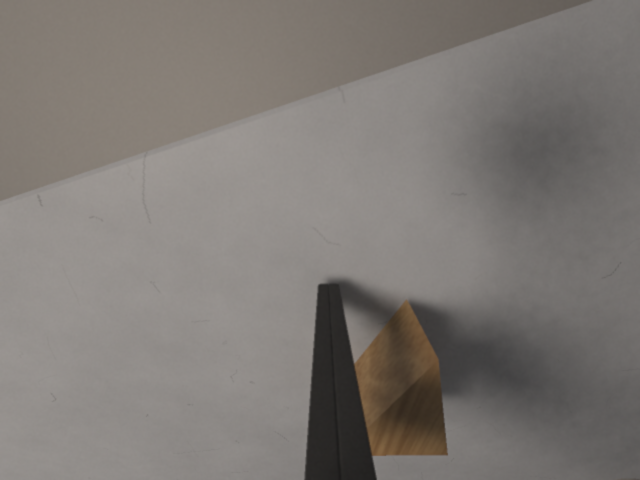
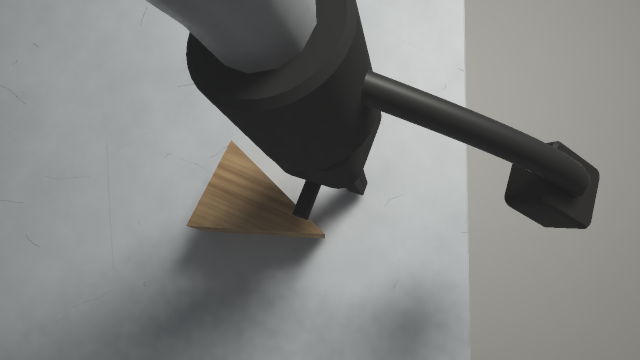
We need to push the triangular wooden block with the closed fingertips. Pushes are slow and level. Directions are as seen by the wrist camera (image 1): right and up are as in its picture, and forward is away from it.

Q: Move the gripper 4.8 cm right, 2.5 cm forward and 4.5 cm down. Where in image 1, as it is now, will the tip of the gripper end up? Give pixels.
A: (398, 348)

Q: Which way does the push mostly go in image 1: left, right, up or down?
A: right

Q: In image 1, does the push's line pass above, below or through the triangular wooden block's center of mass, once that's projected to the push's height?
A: Above it

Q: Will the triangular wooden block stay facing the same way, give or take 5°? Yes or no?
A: No
